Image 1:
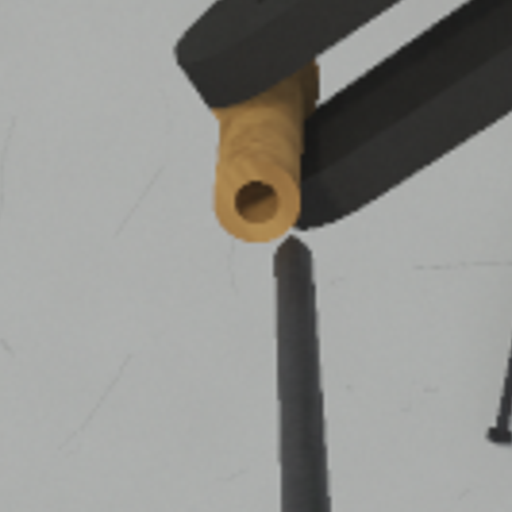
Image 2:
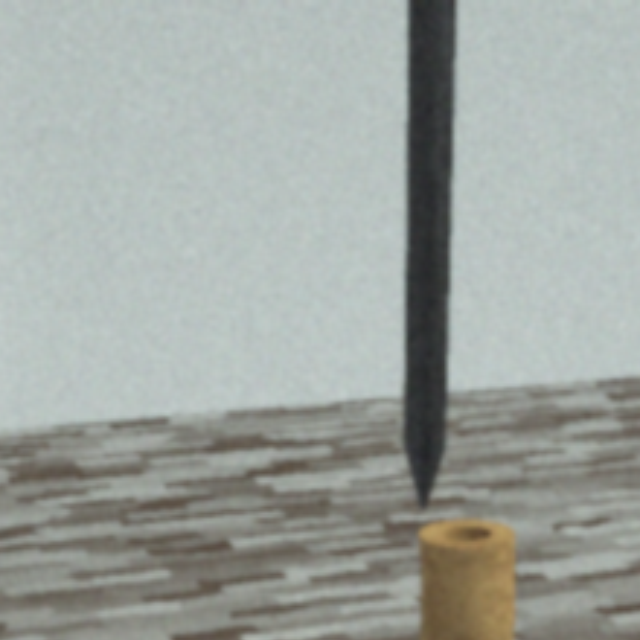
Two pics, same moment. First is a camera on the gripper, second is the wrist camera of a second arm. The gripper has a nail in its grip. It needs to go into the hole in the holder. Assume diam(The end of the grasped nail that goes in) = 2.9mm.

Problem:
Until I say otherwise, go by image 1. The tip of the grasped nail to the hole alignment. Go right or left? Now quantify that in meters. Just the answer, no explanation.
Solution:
left, 0.0028 m

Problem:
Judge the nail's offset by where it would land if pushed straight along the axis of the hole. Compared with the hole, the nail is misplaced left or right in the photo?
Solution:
Right

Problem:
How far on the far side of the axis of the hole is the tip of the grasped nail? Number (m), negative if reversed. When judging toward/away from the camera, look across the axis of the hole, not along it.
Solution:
+0.0017

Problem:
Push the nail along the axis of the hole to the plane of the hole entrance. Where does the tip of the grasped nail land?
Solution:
(292, 225)

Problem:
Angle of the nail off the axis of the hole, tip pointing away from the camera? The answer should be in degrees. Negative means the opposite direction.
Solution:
+3

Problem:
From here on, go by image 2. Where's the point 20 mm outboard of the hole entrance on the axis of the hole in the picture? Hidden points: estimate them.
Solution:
(467, 233)

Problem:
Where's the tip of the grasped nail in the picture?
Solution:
(423, 508)

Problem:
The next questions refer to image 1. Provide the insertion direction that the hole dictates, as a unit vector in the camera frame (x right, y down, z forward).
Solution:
[-0.02, -0.58, 0.81]

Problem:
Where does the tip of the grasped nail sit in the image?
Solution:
(292, 236)

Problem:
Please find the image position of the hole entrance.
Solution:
(256, 202)

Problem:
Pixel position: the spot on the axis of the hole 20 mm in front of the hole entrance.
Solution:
(250, 319)

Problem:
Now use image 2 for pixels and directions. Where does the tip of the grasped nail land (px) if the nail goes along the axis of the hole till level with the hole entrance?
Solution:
(423, 539)

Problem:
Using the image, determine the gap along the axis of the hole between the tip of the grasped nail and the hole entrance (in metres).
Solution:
0.0022 m

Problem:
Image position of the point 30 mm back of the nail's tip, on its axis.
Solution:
(432, 27)

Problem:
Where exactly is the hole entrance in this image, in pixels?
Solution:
(467, 533)
